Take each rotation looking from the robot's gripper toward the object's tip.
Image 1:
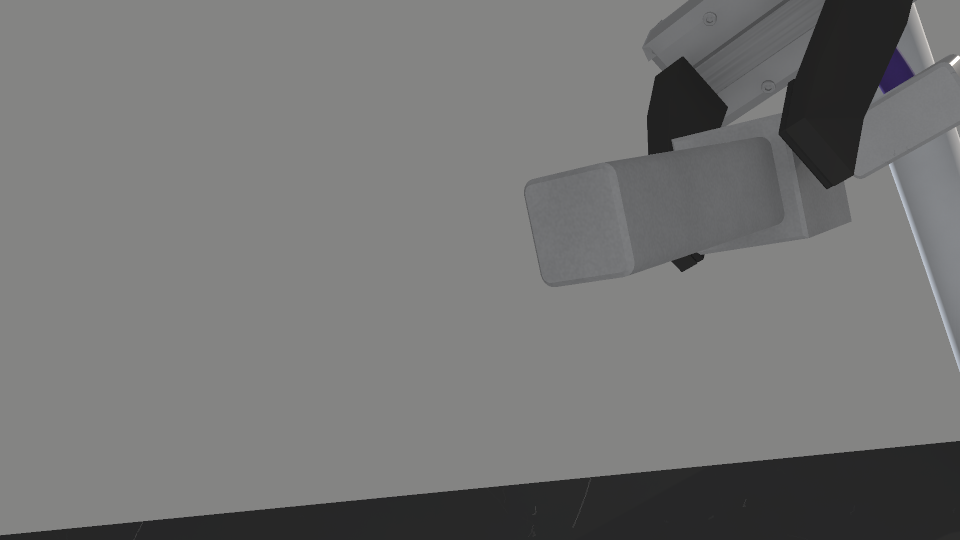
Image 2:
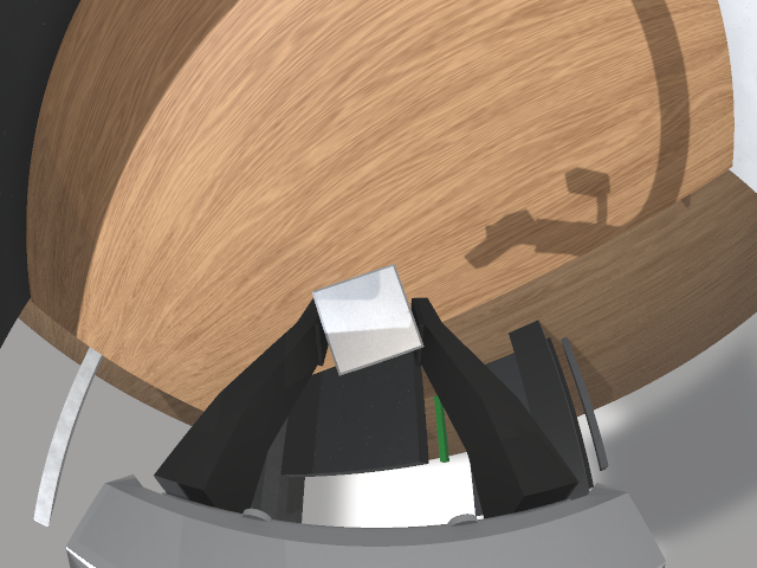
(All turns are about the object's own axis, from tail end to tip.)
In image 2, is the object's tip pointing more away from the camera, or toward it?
Away

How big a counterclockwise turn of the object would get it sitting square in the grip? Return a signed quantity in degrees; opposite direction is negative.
-19

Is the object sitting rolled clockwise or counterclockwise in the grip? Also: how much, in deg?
Counterclockwise, 19 degrees
